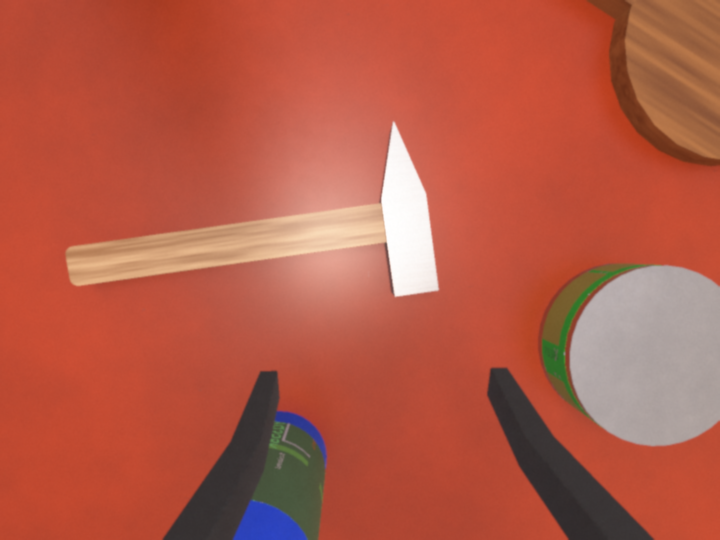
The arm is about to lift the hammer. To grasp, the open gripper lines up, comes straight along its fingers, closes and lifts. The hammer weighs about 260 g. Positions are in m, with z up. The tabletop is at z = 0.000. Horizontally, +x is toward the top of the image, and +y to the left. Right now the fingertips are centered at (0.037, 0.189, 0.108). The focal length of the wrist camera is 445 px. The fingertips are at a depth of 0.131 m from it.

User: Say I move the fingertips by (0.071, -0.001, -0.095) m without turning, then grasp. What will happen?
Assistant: It's held firmly, and lifts cleanly.
